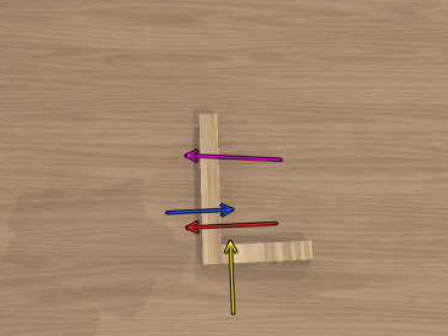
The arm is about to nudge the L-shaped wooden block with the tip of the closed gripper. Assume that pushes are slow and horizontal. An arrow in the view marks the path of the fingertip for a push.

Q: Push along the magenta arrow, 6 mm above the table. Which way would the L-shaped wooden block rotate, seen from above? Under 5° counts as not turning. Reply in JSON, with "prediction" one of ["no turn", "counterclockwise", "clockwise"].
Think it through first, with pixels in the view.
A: The push goes from (280, 159) to (186, 155).
In the view, it goes mostly left.
The center of mass is at (230, 212).
The push's line passes above the center of mass.
Pushing left, above the center of mass, turns it counterclockwise.
Answer: {"prediction": "counterclockwise"}
